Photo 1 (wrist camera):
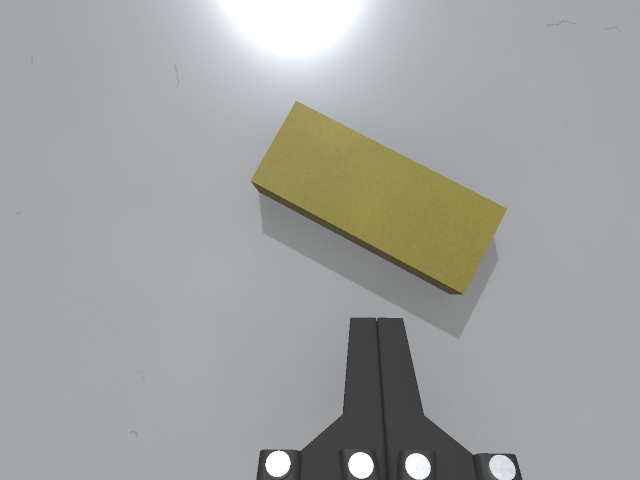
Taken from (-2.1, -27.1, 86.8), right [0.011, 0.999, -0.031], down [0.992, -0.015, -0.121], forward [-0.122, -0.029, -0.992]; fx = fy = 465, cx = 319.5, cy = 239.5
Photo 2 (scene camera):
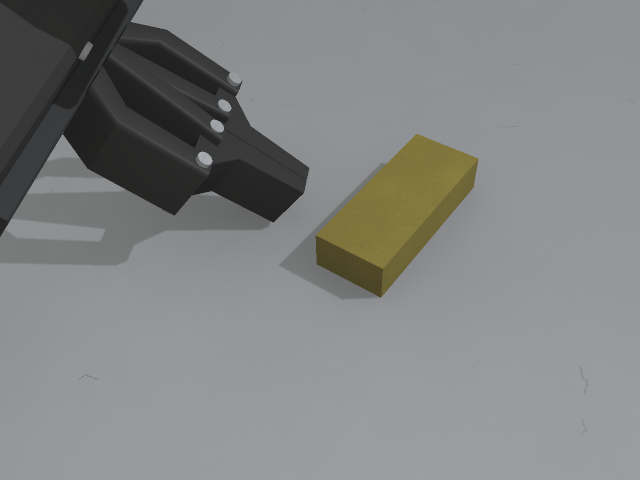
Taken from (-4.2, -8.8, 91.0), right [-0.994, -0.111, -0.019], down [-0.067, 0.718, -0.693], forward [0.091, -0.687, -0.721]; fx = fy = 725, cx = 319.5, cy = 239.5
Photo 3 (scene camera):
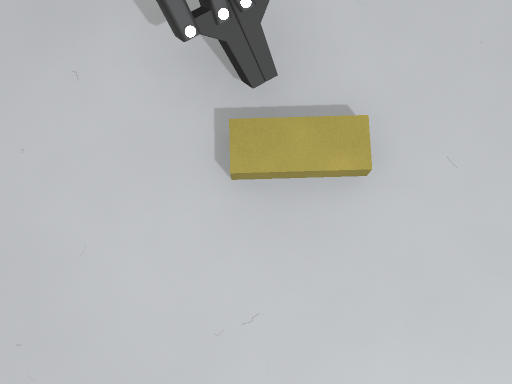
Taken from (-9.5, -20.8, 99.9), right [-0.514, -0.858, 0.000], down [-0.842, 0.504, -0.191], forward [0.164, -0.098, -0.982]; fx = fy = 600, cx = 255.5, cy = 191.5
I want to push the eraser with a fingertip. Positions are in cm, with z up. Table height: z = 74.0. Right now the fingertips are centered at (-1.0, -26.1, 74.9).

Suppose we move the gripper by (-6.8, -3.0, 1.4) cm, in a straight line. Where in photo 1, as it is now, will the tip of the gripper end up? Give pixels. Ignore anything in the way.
(244, 54)

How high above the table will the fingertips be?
2.3 cm

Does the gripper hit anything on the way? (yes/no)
yes

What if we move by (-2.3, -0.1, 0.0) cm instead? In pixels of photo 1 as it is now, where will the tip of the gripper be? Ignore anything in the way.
(368, 245)
